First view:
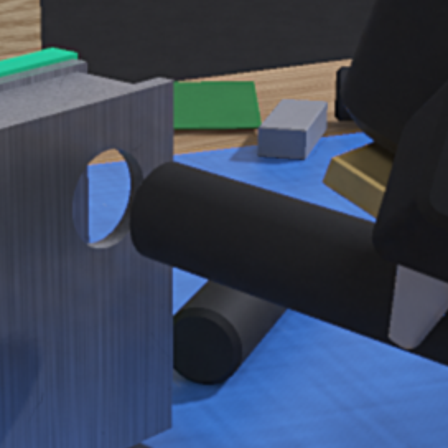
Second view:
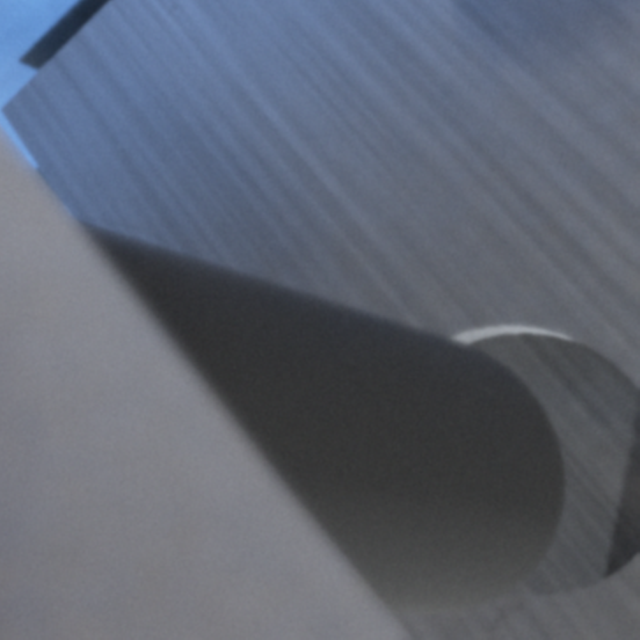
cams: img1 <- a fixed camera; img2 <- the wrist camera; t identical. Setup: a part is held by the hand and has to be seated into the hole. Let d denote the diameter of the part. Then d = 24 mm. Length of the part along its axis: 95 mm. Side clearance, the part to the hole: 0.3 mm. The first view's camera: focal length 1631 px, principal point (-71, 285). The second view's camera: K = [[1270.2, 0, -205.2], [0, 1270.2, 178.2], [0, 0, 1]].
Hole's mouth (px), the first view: (108, 199)
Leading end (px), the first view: (156, 208)
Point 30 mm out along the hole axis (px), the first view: (201, 226)
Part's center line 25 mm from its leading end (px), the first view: (240, 235)
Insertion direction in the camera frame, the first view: [-0.63, -0.25, 0.74]
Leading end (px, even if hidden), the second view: (423, 471)
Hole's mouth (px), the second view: (512, 457)
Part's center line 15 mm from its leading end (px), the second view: (344, 459)
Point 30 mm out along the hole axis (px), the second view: (396, 435)
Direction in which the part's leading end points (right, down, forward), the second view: [0.74, 0.21, 0.63]
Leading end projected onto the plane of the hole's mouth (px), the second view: (465, 477)
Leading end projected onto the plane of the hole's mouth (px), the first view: (122, 197)
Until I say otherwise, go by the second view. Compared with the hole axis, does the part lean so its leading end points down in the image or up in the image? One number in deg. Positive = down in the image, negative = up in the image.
0.0
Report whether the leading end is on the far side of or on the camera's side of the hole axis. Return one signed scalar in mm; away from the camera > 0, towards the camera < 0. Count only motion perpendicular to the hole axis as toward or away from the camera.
4
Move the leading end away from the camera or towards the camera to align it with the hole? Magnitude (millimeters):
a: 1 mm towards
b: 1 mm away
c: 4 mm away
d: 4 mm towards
d
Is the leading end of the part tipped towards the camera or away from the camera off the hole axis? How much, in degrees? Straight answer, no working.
4.6 degrees towards
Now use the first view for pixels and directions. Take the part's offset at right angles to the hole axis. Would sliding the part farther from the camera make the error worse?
Yes
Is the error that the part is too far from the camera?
Yes
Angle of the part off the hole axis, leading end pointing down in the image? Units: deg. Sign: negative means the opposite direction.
-1.5
